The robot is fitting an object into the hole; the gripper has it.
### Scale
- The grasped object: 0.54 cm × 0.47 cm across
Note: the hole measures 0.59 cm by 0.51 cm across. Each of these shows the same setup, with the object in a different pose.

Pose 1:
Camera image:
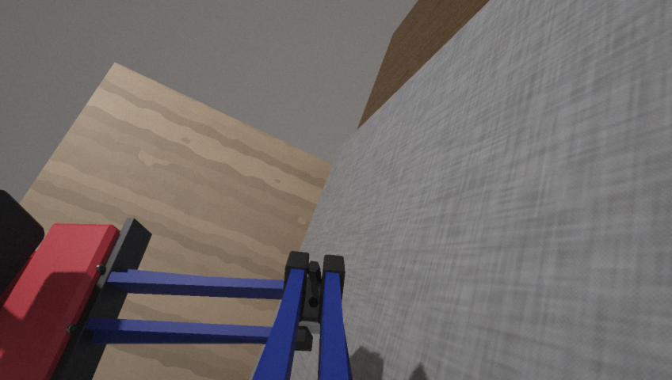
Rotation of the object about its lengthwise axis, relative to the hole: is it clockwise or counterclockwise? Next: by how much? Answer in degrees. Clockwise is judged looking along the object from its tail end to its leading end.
4.8° clockwise

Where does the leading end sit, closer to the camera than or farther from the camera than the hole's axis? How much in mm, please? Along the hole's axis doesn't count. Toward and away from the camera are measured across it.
1.3 mm closer
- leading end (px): [317, 293]
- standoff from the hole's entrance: 18.8 mm

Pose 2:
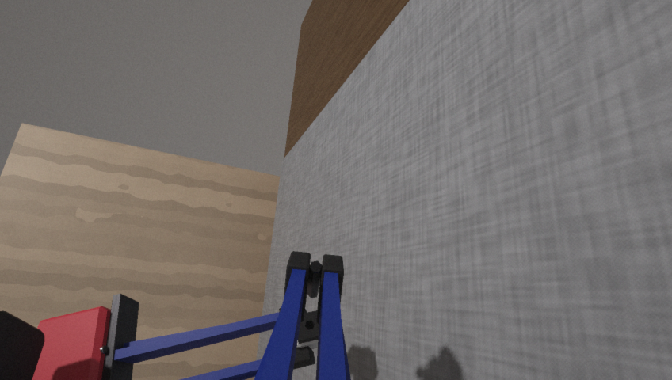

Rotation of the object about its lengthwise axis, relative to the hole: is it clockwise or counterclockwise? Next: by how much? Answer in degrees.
0.0°

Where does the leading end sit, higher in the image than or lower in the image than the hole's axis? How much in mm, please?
0.0 mm

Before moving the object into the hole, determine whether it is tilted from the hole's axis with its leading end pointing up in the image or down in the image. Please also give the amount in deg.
0.1° down
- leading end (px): [312, 292]

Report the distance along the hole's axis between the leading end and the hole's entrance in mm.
Unclear when looking along the axis: probably 45 to 69 mm. A look from the side would settle it.

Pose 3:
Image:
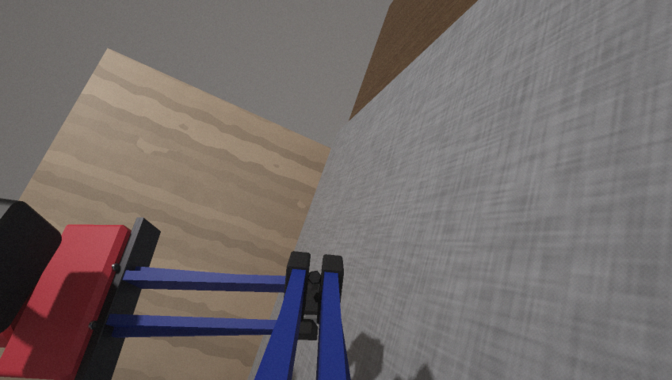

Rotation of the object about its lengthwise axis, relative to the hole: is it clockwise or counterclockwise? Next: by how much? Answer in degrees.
13.0° counterclockwise

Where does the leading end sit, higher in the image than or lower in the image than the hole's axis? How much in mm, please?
1.5 mm lower

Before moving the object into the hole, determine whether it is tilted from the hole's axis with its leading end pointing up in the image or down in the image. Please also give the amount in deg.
10.0° up
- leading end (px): [313, 284]

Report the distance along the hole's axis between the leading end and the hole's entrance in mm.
Unclear when looking along the axis: probably 18 to 38 mm. A look from the side would settle it.

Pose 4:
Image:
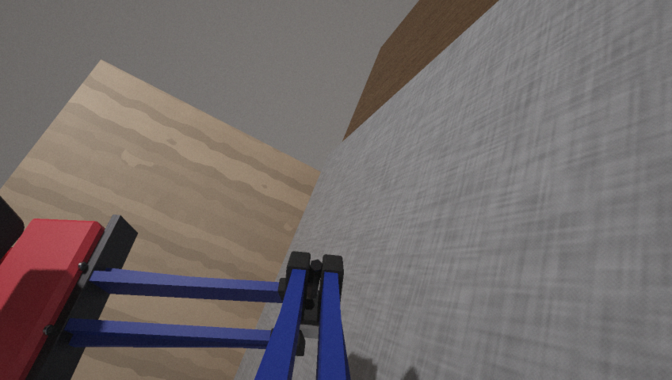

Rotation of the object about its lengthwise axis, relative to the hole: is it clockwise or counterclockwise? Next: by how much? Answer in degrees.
20.9° counterclockwise

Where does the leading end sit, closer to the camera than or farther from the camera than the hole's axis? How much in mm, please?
0.1 mm closer

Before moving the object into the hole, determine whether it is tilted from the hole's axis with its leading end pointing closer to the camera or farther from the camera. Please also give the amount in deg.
0.5° closer
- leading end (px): [311, 294]
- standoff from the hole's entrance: 14.8 mm
